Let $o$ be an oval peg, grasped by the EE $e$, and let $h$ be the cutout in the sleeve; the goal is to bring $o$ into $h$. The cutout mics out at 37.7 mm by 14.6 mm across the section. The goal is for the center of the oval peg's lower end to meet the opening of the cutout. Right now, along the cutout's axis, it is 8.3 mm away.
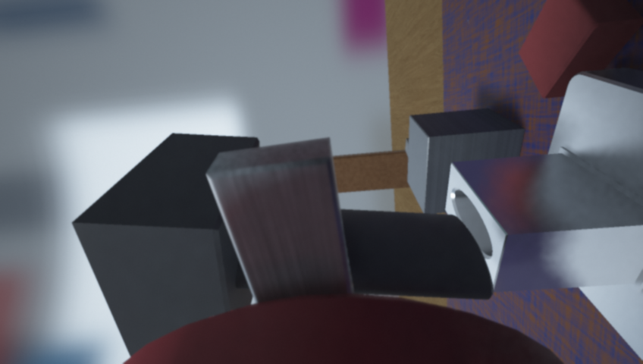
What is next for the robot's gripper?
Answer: Swing the oval peg's tail end 7° toward the bottom of the picture and 5° away from the viewer, pivoting on its tip. Shift the oval peg 11 mm toward the top of the picture and 18 mm away from the viewer. Then push it straight in.
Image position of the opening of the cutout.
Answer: [469, 219]
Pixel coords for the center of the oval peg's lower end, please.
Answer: [469, 251]
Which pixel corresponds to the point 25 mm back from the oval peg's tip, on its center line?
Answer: [394, 248]
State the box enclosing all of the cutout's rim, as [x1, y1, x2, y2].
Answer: [452, 189, 491, 255]
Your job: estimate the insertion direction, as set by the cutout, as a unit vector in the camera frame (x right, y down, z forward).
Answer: [1.00, -0.08, -0.05]
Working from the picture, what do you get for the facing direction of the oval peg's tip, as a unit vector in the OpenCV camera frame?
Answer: [1.00, 0.05, 0.01]
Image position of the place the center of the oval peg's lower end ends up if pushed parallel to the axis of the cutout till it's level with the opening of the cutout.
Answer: [495, 250]
